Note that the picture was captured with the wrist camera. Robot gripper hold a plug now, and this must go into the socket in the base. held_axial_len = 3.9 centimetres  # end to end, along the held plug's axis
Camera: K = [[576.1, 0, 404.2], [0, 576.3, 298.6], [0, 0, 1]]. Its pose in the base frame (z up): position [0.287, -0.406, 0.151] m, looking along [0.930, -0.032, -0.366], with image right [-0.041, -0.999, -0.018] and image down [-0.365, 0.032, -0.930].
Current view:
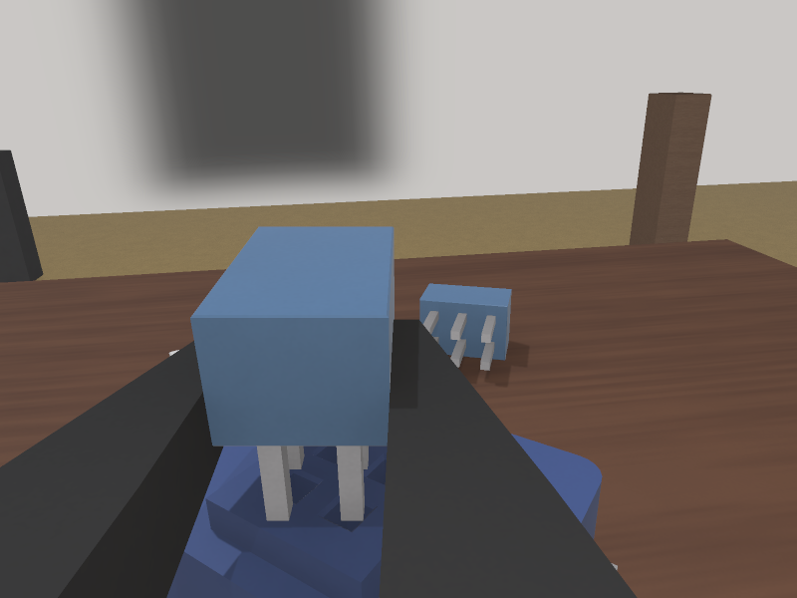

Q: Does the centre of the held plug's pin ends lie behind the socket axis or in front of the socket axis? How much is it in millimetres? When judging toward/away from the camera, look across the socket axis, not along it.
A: in front, 1.3 mm

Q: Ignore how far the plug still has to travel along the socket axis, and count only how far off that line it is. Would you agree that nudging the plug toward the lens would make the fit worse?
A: Yes

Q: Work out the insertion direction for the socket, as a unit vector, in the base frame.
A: [0.00, 0.00, -1.00]

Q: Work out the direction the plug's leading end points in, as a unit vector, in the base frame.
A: [0.06, 0.02, -1.00]

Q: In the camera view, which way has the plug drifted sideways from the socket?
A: To the left

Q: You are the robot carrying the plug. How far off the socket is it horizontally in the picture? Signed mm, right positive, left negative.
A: -6.7 mm

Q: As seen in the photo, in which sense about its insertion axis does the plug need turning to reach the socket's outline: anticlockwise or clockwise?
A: clockwise

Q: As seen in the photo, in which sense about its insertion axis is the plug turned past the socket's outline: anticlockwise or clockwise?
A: anticlockwise

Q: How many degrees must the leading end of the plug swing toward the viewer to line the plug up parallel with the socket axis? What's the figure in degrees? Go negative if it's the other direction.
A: 3

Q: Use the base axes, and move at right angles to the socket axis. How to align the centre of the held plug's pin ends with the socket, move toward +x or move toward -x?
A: +x
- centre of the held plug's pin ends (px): [325, 462]
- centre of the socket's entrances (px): [362, 459]
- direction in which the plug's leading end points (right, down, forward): [0.00, 0.91, 0.42]
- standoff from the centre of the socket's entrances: 1.1 mm
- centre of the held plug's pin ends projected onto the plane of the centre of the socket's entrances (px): [326, 467]
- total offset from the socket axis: 6.9 mm
